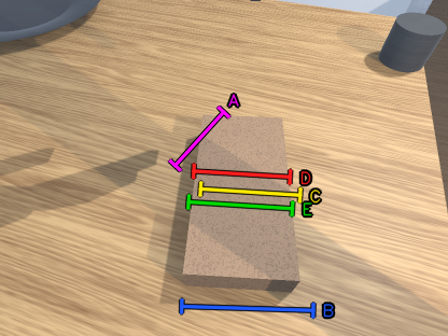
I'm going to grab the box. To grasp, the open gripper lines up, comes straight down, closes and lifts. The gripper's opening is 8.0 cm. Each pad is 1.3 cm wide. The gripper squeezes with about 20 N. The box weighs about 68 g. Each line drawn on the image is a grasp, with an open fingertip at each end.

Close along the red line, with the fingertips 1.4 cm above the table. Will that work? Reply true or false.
true
